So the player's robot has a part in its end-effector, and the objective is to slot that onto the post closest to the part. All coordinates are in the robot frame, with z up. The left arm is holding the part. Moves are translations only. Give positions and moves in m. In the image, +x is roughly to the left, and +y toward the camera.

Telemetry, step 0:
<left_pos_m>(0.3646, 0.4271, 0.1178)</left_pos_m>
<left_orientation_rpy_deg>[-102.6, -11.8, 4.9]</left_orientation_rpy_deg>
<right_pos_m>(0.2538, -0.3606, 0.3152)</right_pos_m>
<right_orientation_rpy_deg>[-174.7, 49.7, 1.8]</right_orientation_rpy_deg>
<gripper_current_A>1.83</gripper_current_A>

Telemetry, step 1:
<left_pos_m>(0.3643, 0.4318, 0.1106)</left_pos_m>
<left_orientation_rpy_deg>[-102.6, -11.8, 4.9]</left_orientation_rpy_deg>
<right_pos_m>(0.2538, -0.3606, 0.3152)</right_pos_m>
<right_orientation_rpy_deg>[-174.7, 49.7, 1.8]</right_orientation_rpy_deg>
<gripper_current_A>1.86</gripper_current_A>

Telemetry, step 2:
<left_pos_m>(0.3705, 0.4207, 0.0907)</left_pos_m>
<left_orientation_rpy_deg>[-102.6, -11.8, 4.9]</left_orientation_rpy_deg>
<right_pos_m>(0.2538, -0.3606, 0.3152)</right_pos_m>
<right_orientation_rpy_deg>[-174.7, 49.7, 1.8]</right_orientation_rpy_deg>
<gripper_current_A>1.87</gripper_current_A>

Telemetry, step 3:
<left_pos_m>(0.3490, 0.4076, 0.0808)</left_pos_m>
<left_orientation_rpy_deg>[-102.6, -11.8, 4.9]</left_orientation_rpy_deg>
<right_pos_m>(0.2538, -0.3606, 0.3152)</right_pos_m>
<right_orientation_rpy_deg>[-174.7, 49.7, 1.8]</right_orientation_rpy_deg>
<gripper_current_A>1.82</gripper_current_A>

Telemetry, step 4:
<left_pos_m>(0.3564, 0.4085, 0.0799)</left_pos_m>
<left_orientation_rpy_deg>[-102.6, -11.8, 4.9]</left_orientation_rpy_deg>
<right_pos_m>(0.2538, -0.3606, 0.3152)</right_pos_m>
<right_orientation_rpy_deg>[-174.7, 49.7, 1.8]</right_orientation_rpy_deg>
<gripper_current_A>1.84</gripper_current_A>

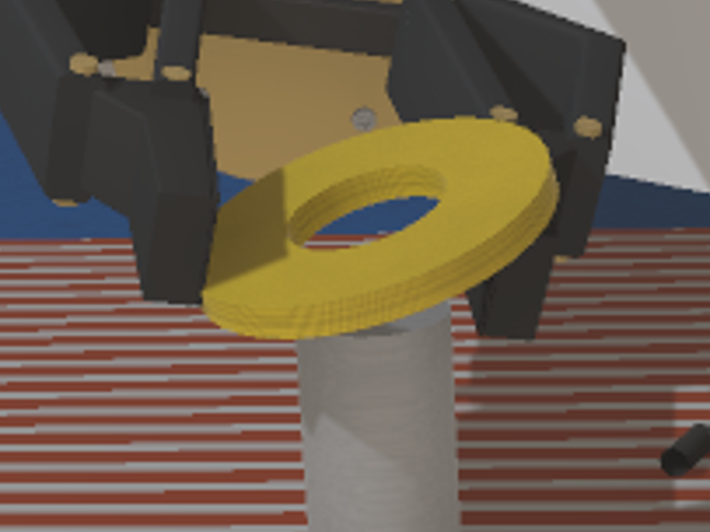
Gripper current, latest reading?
1.84 A

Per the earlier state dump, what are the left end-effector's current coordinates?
(0.3564, 0.4085, 0.0799)
